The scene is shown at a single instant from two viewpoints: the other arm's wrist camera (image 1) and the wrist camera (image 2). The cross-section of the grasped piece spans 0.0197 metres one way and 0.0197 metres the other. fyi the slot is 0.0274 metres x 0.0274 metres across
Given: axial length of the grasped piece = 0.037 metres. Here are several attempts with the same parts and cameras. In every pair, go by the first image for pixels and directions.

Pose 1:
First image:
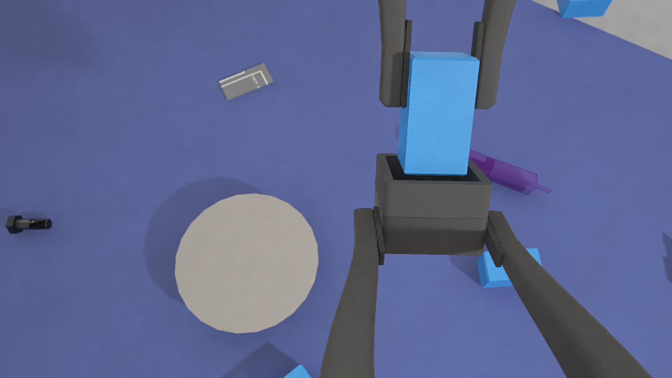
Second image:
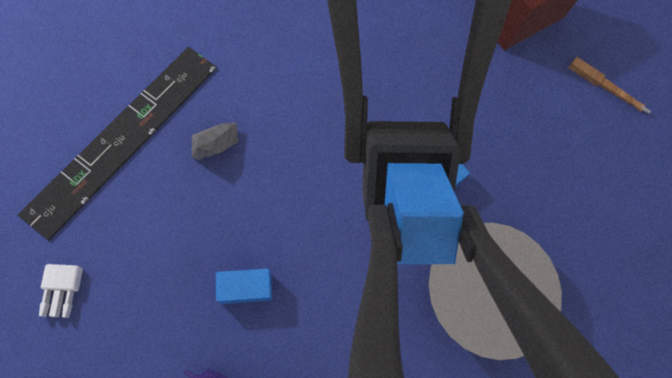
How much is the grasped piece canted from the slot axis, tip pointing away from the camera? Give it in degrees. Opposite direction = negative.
0.0

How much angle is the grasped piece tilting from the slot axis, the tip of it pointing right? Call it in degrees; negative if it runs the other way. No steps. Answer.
0.0
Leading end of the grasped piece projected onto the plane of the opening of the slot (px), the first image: x=429, y=167

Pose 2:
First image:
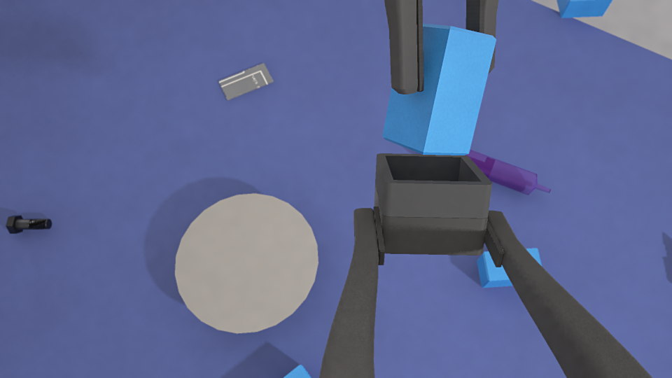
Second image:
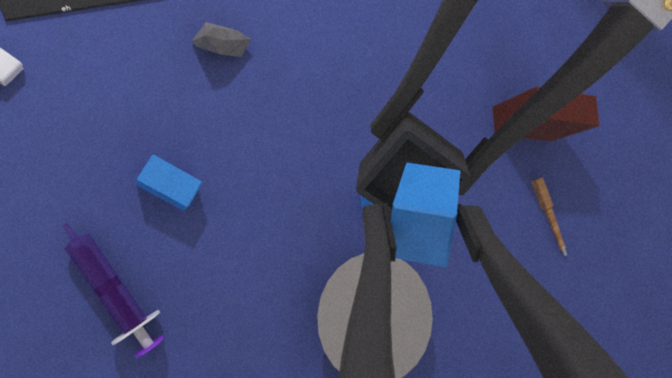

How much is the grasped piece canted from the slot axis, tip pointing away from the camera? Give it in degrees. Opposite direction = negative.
-5.2

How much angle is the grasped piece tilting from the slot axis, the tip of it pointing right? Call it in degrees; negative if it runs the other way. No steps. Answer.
-7.2
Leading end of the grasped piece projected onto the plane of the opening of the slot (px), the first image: x=422, y=172

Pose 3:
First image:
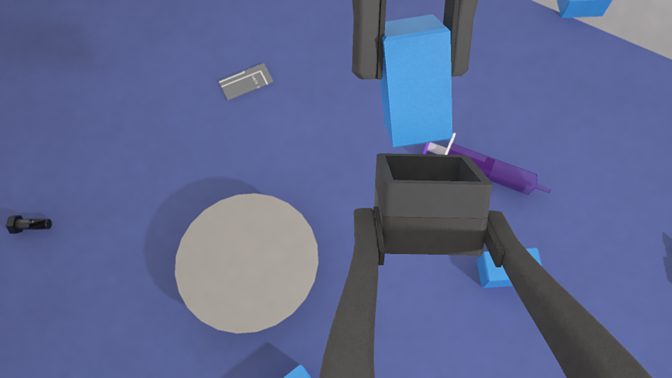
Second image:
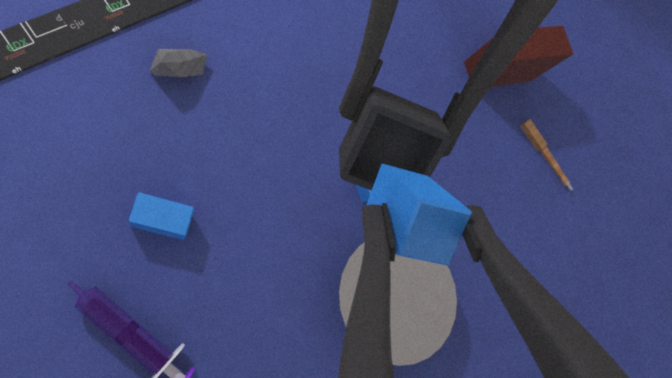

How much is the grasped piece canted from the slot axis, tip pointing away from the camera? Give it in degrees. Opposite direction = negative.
+13.3

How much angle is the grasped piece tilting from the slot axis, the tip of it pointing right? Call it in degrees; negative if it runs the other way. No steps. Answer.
+6.8
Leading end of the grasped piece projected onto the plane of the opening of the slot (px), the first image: x=414, y=159
